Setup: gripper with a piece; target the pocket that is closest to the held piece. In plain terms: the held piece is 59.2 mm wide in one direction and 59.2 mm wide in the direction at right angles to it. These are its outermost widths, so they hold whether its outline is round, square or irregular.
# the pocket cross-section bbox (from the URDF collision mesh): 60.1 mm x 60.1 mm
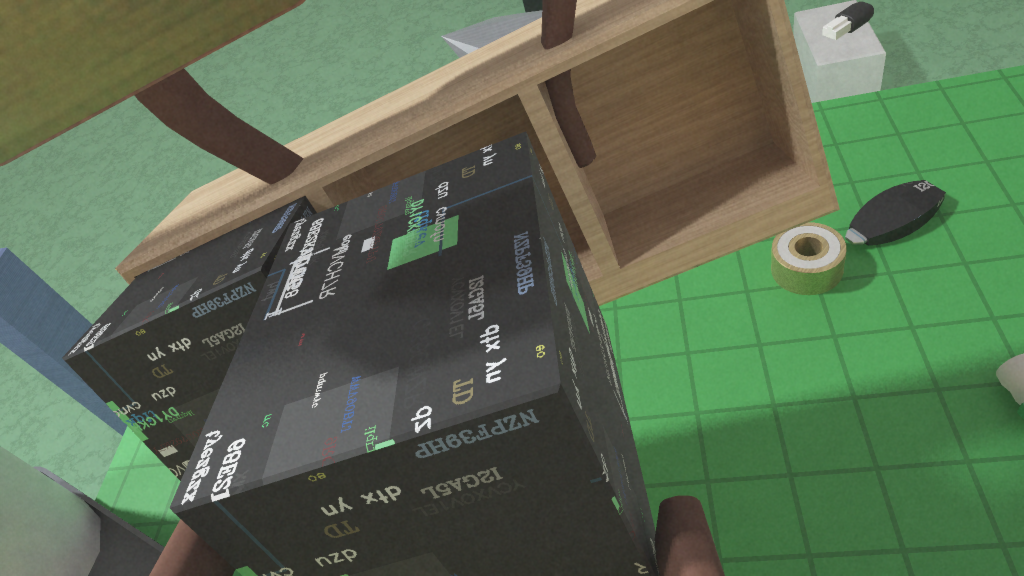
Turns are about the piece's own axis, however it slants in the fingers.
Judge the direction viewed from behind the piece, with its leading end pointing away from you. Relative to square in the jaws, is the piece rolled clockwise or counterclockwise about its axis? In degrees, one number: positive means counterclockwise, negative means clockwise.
+23
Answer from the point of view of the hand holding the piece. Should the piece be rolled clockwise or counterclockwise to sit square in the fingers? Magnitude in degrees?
Clockwise, 23°
